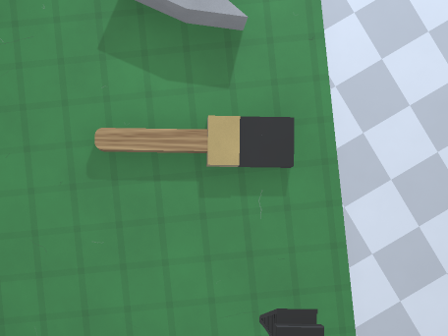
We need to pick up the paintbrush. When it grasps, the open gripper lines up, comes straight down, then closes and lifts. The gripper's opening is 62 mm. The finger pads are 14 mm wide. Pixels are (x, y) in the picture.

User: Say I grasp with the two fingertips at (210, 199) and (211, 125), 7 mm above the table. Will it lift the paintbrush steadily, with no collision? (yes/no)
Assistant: no
